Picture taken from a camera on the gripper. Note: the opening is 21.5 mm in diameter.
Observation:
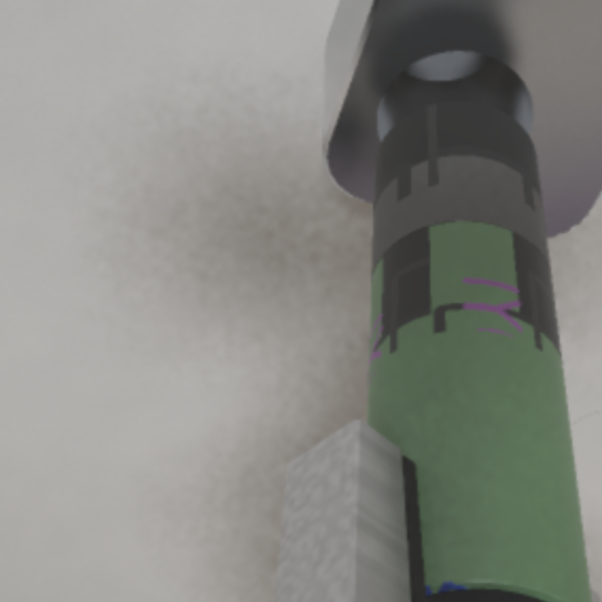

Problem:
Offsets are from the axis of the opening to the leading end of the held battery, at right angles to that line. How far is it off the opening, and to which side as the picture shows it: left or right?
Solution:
0.6 mm to the left

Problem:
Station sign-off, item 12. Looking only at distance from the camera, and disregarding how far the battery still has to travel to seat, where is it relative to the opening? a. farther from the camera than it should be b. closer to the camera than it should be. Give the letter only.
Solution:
b

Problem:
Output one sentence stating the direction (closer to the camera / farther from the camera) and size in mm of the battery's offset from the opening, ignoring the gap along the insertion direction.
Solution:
The battery is 0.8 mm closer to the camera.

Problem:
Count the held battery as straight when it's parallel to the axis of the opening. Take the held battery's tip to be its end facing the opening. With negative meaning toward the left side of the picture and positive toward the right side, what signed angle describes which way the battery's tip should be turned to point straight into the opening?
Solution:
-2.4°

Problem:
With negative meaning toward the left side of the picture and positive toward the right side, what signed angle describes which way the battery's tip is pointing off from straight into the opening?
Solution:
+2.4°

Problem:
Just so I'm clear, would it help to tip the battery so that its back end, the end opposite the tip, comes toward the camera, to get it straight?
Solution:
Yes

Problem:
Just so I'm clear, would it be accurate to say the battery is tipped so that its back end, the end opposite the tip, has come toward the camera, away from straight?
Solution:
No
